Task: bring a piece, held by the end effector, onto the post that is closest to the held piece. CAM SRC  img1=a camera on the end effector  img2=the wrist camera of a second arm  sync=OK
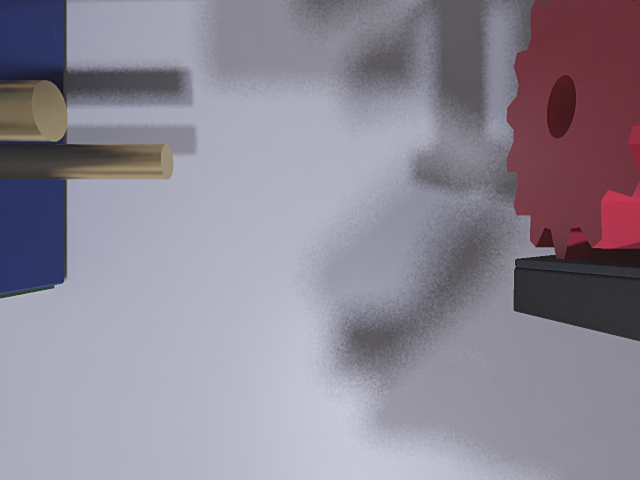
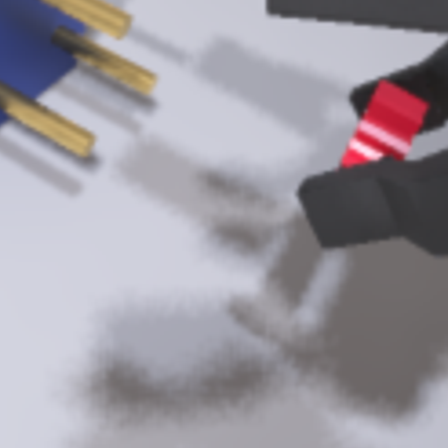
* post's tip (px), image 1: (50, 111)
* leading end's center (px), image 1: (560, 107)
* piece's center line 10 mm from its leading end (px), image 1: (622, 107)
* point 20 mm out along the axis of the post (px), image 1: (169, 110)
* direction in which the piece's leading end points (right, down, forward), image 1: [-1.00, -0.01, 0.03]
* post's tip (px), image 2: (125, 27)
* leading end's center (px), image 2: (346, 149)
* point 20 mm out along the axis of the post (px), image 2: (176, 53)
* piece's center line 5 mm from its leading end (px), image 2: (359, 157)
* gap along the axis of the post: 85 mm
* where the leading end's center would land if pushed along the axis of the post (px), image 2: (124, 32)
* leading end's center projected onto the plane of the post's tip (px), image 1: (59, 109)
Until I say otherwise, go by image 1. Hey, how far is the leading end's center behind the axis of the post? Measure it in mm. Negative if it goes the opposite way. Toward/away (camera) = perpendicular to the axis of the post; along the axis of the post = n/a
3
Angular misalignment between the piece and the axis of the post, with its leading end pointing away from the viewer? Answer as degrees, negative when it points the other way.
0.0
